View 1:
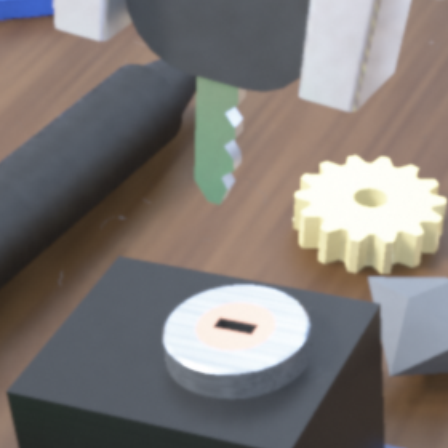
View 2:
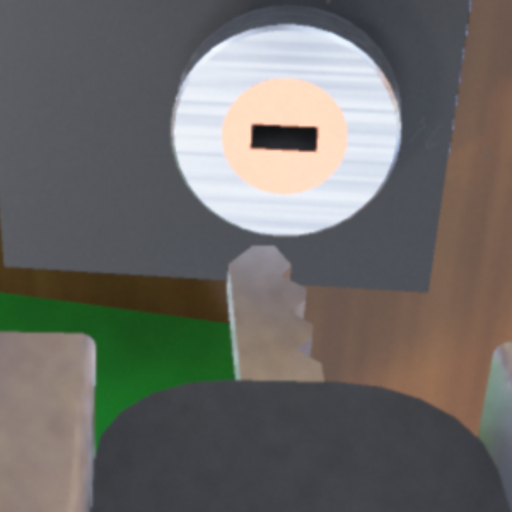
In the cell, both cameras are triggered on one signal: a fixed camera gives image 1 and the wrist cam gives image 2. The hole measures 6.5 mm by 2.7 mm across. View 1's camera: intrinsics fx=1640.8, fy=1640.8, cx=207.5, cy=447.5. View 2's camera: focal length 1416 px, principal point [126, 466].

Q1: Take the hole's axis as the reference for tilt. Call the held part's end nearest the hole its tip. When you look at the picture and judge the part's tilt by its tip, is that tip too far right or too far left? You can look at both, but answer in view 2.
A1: The tip is too far left.
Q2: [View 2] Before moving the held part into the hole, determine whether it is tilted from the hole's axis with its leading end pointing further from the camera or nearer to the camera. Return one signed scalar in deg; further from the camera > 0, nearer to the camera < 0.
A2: 0
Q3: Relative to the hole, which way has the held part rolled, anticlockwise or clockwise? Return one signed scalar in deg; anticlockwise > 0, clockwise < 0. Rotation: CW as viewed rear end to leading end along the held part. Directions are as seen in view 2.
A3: -2
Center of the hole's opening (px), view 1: [235, 326]
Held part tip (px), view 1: [217, 198]
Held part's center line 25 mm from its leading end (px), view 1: [222, 42]
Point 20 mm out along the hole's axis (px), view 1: [224, 213]
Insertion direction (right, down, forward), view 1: [0.09, 0.76, 0.64]
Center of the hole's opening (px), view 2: [284, 137]
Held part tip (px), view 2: [262, 258]
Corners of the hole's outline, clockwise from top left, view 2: [251, 123], [318, 126], [316, 152], [250, 148]
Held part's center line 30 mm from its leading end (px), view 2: [293, 487]
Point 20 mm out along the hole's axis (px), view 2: [272, 241]
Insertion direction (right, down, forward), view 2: [0.13, -0.63, 0.77]
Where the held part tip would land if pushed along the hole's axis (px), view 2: [276, 139]
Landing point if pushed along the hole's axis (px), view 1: [230, 326]
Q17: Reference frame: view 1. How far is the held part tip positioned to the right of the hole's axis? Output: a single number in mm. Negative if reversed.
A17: -0.7
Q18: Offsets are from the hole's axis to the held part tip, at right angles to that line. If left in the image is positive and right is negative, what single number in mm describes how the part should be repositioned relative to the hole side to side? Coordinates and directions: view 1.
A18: -0.7 mm
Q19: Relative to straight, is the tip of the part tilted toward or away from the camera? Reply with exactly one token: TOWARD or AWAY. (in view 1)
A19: AWAY
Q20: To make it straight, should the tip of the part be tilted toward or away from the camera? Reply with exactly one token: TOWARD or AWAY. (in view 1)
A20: TOWARD
